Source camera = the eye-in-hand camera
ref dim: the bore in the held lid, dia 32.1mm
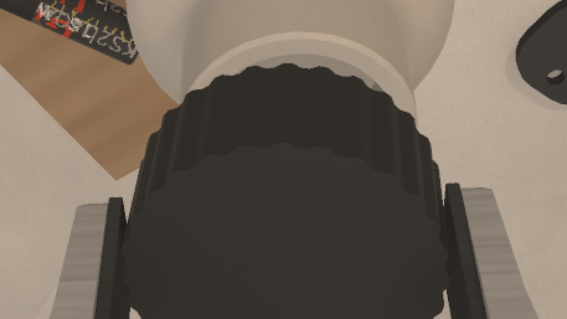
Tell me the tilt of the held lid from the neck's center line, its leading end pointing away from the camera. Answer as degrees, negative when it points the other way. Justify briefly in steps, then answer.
If it were straight, the held lid would be seen about 41° from end-on
It's seen about 37° from end-on
Its tail end leans 41 - 37 = 4° toward the camera, so its leading end points away from the camera
Final answer: 4
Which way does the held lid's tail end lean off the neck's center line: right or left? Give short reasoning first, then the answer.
Leading end at [289, 193]
10 mm back along its center line: [286, 246]
If it were straight, that would be at [291, 251]
The difference has a component of 5.4 px left
At about 8.93 px/mm, that's 5.4 / 8.93 = 0.6 mm
Its tail end leans asin(0.6 / 10) = 3° that way, so its leading end points right
Final answer: left
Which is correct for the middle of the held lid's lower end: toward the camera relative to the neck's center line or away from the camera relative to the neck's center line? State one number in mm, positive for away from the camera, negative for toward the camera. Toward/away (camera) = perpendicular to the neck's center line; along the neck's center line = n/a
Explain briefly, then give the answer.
Leading end at [289, 193], neck at [298, 136]
Gap along the axis ≈ 11.1 mm
Pushed straight on, it lands at [286, 135]
Its miss has a component of 1.4 px toward the camera
Scale that way ≈ 6.29 px/mm
Offset = 1.4 / 6.29 = 0.2 mm
Final answer: -0.2
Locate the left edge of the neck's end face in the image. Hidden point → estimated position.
[183, 142]
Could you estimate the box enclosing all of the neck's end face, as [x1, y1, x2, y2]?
[183, 39, 413, 221]
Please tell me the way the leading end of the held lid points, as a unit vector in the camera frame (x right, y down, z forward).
[0.05, -0.61, 0.79]
